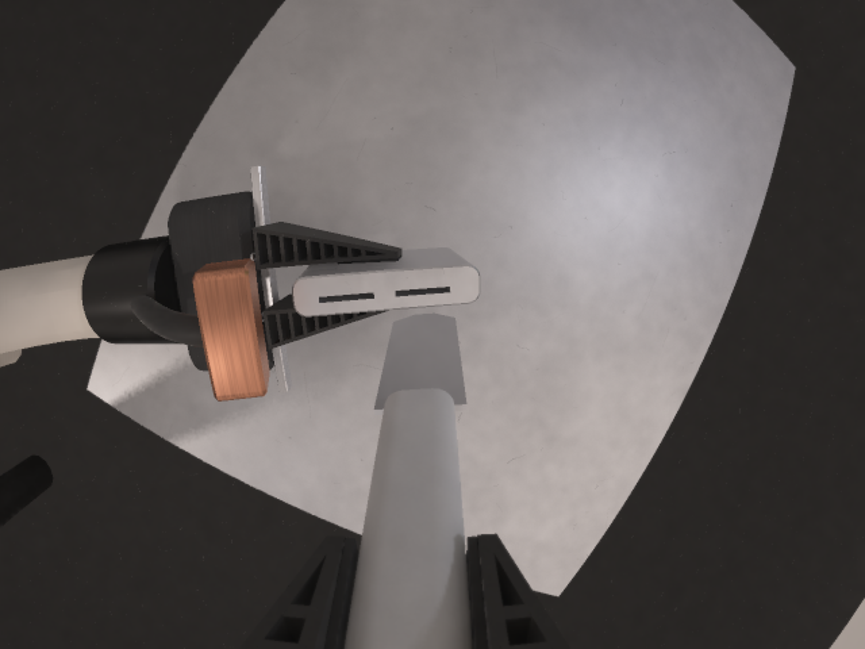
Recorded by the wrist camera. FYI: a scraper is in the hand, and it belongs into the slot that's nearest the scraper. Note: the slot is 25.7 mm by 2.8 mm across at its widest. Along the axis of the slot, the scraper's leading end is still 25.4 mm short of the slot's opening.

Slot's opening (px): [422, 291]
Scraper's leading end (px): [424, 314]
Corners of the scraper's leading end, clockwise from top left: [414, 314], [434, 313], [434, 315], [415, 316]
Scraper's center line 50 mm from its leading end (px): [422, 370]
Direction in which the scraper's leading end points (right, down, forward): [0.00, -0.36, 0.93]
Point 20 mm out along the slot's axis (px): [428, 301]
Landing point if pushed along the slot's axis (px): [418, 300]
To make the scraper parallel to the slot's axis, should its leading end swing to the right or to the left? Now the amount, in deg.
Left, 7°
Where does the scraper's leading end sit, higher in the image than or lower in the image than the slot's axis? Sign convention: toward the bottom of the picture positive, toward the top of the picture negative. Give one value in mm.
4
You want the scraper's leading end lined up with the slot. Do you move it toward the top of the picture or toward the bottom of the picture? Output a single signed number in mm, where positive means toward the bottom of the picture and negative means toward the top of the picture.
-4
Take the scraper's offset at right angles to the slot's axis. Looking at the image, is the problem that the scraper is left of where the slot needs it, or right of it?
It's left of it.
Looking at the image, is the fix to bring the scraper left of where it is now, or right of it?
The fix is to bring it right.
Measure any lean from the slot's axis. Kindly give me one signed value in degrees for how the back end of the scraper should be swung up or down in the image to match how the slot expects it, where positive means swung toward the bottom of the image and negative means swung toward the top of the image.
-4°
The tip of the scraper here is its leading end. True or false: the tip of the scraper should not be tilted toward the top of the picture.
True
